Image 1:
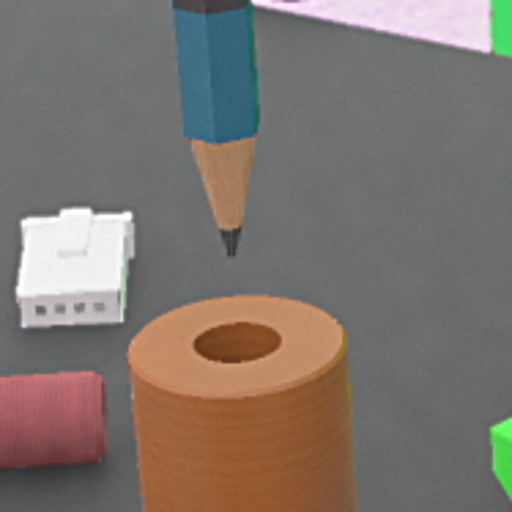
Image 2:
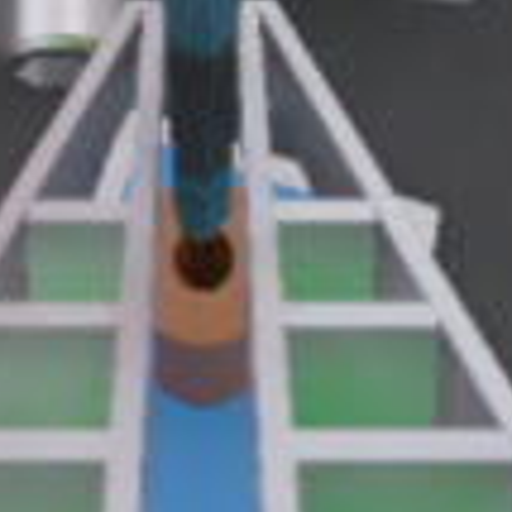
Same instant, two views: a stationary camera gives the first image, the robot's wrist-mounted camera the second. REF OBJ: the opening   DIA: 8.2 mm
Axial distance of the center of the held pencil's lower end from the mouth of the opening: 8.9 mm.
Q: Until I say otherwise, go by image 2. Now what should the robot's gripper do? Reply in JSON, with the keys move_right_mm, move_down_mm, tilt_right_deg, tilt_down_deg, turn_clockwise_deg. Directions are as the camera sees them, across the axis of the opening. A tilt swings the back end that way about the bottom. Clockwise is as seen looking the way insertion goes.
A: {"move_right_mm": 0.4, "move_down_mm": -0.1, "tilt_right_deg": 0, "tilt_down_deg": 0, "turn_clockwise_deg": 0}
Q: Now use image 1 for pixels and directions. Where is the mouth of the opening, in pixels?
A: (237, 342)
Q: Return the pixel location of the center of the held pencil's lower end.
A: (232, 255)
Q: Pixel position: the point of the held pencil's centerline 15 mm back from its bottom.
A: (220, 101)
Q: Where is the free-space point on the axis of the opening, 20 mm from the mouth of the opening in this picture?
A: (221, 141)
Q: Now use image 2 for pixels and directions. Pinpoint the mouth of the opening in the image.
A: (203, 258)
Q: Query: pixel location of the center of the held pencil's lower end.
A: (200, 238)
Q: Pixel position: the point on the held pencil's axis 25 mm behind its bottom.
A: (200, 172)
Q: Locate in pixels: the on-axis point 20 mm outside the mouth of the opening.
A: (203, 210)
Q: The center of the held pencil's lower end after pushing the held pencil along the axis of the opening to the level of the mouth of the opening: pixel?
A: (200, 258)
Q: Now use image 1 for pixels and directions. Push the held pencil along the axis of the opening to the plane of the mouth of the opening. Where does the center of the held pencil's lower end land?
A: (239, 344)
